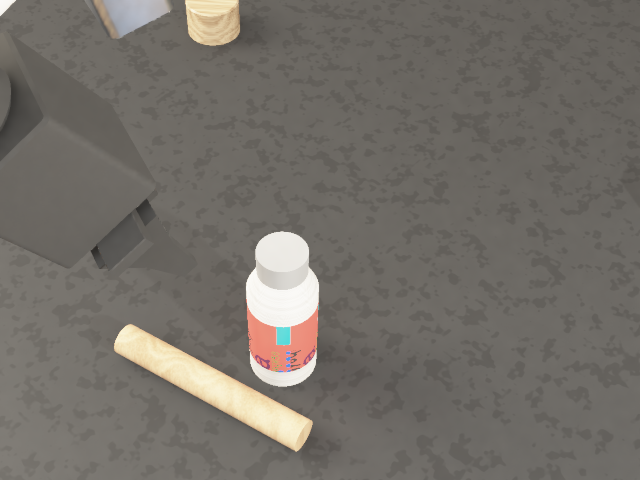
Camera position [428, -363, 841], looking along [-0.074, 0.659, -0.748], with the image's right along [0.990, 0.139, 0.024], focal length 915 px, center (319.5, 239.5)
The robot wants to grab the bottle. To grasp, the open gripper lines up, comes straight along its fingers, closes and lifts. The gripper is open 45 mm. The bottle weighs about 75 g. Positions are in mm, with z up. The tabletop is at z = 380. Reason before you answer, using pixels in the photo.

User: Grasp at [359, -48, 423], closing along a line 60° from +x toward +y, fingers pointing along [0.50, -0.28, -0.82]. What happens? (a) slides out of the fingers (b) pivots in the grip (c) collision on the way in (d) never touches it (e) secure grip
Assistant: Open fingertips: [233, 327] and [284, 278]
Their height above the table: 43 mm
Way in: clear.
The fingers overlap it by 12 mm from their tips.
They meet a corner or a slope.
That's too steep for friction to hold.
Answer: a
